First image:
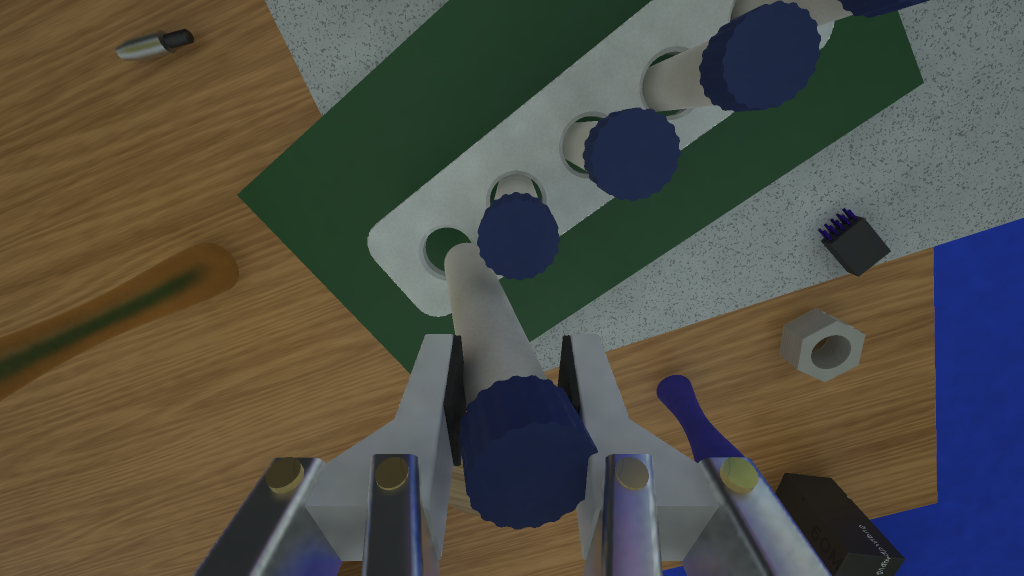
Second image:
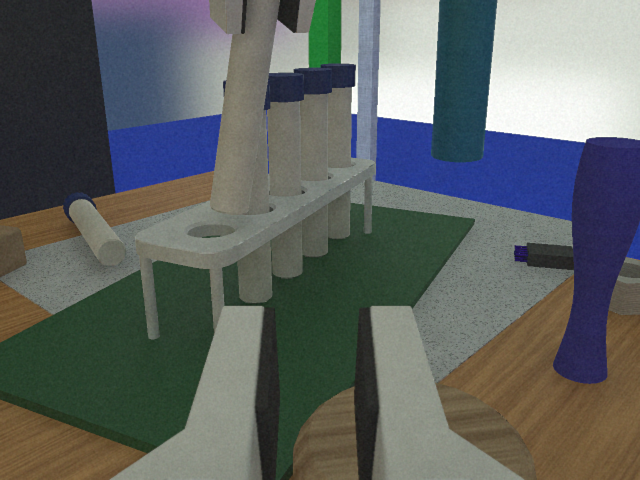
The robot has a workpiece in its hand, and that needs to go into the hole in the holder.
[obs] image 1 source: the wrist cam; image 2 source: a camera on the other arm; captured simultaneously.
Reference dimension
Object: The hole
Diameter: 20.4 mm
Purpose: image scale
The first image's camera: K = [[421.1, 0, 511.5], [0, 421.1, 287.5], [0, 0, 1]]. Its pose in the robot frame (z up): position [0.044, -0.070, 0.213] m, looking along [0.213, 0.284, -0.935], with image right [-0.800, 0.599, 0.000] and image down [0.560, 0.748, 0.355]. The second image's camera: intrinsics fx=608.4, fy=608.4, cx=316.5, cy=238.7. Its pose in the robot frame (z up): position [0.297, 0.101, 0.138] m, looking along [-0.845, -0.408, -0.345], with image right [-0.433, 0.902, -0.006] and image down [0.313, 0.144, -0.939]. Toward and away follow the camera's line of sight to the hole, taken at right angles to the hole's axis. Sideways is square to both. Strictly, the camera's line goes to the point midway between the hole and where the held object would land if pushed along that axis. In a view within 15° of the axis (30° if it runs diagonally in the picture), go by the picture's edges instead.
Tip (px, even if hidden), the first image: (466,263)
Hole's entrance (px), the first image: (448,253)
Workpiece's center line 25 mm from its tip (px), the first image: (473,286)
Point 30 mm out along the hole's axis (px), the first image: (435,278)
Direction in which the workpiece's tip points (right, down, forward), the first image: [-0.20, -0.36, 0.91]
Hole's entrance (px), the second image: (211,228)
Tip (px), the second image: (228,210)
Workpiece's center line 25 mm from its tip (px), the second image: (236,153)
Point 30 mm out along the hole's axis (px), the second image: (206,160)
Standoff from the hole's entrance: 7.7 mm
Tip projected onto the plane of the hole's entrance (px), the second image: (229,226)
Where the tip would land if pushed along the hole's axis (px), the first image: (468,257)
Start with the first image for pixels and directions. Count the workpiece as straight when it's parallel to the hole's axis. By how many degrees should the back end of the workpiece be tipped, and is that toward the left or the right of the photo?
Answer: 11°, toward the left.
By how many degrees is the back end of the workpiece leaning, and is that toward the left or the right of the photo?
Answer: 11°, toward the right.
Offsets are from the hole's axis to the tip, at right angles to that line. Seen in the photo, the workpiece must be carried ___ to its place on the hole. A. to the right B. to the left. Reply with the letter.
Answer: B
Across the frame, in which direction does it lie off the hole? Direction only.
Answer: right
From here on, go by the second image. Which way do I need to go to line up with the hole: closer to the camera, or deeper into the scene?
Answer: Closer to the camera.
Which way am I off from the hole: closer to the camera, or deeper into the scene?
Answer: Deeper into the scene.
